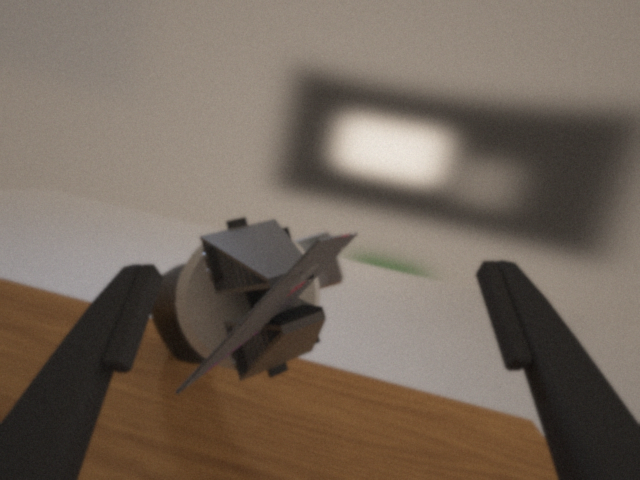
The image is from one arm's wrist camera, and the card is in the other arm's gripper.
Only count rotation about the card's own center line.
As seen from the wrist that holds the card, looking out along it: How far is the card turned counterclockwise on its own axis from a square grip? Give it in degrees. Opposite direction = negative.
-30
